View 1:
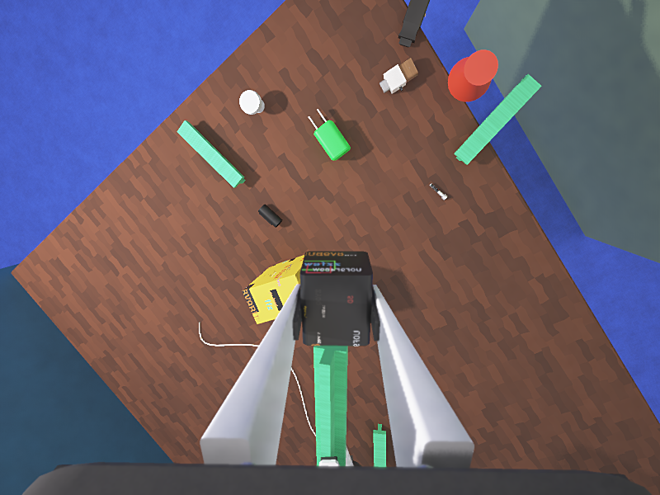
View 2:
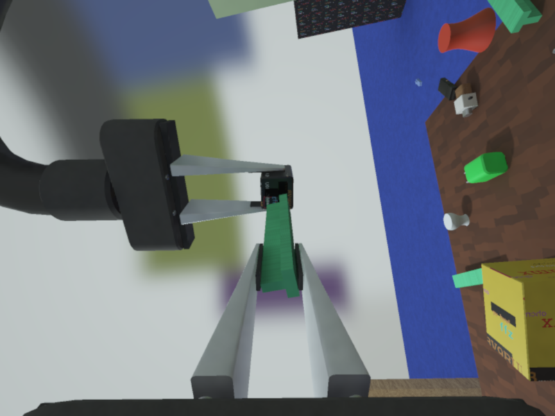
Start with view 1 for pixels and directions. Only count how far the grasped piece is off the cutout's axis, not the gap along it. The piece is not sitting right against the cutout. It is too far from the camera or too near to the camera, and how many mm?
Too far from the camera, by 1.6 mm.
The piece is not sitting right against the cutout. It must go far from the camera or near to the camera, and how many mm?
Near to the camera, by 1.6 mm.
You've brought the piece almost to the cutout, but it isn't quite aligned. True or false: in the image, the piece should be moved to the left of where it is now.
False
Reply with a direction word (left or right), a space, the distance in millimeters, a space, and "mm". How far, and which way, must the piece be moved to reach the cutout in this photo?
right 5.6 mm
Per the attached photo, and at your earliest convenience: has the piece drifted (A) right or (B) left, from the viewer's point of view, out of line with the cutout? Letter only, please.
B
